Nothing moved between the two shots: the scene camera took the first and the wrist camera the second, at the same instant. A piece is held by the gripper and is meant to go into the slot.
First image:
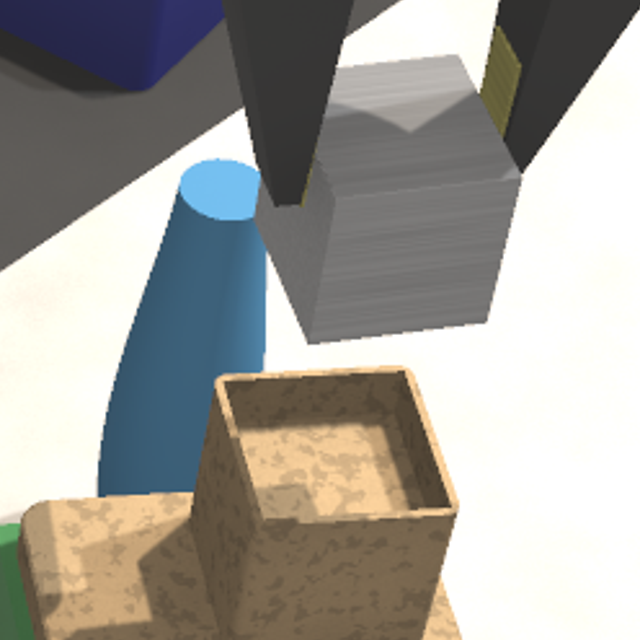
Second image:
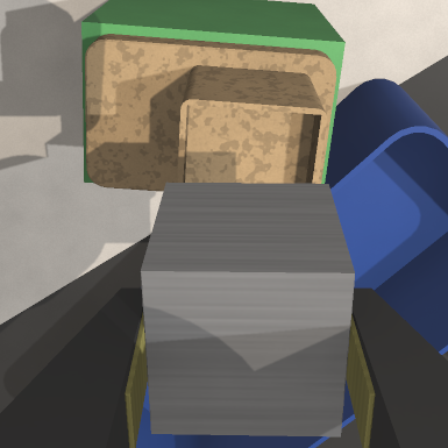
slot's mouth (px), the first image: (335, 443)
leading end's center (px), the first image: (368, 271)
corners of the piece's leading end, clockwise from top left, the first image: (253, 220), (426, 199), (486, 323), (308, 346)
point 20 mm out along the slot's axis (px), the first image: (353, 367)
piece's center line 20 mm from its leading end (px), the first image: (385, 187)
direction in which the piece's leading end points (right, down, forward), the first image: [-0.02, 0.69, 0.72]
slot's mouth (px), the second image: (248, 172)
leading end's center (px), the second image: (246, 253)
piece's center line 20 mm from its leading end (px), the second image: (246, 308)
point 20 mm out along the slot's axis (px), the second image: (250, 203)
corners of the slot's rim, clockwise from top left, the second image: (187, 104), (321, 114), (305, 233), (180, 225)
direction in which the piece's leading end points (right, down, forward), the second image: [0.02, -0.39, 0.92]
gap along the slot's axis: 44.5 mm
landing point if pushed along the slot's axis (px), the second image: (243, 172)
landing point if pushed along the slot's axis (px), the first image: (328, 444)
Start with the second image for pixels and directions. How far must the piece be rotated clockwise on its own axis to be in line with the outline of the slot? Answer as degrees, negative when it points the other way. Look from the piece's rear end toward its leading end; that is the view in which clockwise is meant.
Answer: 4
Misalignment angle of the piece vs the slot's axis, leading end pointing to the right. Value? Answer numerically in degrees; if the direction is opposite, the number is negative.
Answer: 1
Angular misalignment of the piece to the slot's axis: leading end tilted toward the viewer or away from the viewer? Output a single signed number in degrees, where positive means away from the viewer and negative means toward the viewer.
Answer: 0
